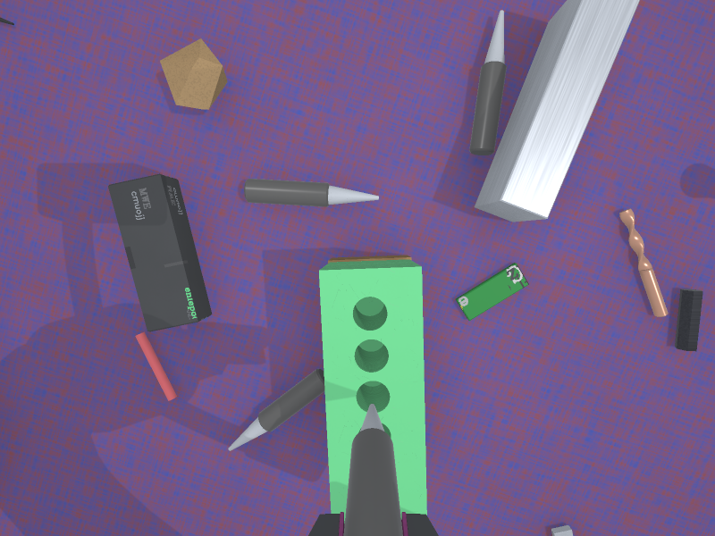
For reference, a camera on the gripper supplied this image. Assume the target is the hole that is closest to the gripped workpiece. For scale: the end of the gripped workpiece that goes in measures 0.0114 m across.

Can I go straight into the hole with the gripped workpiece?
Yes. It's lined up and straight, so push it straight in.
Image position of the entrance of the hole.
[373, 397]
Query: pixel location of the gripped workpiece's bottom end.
[372, 406]
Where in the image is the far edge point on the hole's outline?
[373, 413]
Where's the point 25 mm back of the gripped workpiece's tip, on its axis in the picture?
[372, 438]
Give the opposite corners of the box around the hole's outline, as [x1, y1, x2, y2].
[356, 380, 389, 413]
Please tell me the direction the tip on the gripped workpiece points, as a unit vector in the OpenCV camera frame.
[0.01, -0.11, 0.99]
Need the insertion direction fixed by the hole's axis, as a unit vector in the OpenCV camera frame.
[0.01, -0.11, 0.99]
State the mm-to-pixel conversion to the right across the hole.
2.2
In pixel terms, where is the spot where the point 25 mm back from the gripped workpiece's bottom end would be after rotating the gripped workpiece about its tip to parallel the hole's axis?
[373, 438]
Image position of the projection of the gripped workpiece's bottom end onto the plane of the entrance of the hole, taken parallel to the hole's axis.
[371, 395]
